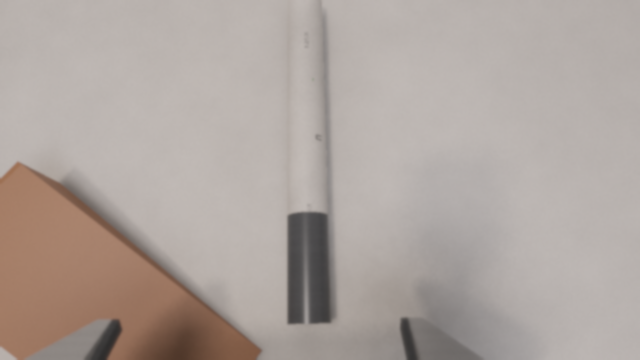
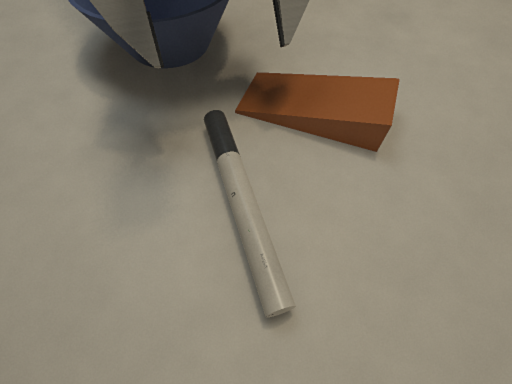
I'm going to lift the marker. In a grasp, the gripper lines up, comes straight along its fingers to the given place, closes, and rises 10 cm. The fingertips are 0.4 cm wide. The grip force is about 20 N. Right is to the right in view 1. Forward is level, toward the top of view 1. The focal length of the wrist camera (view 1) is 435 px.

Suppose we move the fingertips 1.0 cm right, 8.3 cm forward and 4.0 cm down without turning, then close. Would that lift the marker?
No
